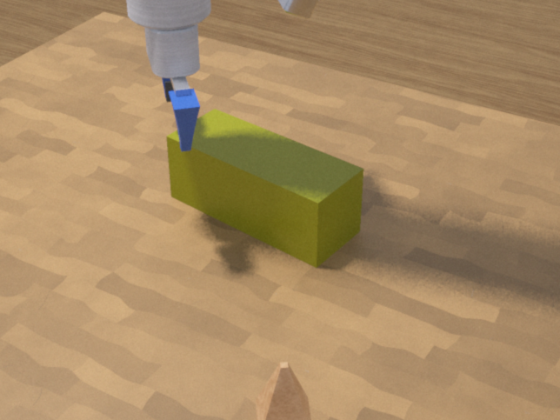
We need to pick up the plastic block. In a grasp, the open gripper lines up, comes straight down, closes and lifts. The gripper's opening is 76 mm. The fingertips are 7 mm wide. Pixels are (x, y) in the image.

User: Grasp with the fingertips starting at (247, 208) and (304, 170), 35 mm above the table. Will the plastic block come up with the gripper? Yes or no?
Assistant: Yes
